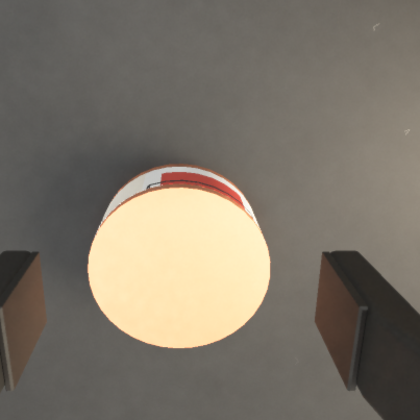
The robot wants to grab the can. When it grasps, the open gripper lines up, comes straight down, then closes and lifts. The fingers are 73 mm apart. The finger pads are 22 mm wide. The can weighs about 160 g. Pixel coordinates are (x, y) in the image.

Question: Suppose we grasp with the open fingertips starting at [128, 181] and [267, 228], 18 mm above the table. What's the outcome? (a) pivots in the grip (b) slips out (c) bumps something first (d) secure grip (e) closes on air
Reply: c
